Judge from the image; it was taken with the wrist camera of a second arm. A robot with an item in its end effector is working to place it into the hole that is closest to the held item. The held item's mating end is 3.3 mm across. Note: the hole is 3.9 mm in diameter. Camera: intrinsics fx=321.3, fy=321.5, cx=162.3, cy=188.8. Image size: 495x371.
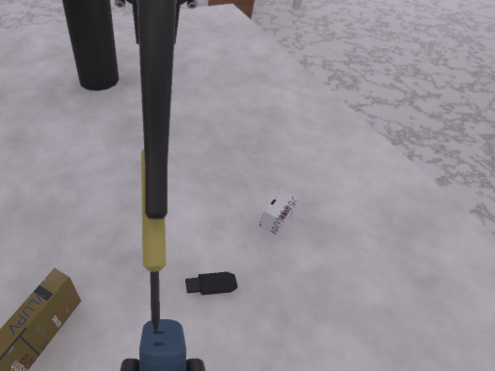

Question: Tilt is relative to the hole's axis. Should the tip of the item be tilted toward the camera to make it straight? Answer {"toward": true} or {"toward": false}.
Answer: {"toward": false}
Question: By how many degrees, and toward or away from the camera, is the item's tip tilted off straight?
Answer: 4 degrees, toward the camera.
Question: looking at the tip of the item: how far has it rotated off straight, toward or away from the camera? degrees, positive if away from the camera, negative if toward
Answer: -4°
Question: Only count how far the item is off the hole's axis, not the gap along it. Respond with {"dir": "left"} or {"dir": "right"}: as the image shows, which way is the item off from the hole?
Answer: {"dir": "left"}
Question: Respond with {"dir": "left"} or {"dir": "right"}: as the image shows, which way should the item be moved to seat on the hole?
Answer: {"dir": "right"}
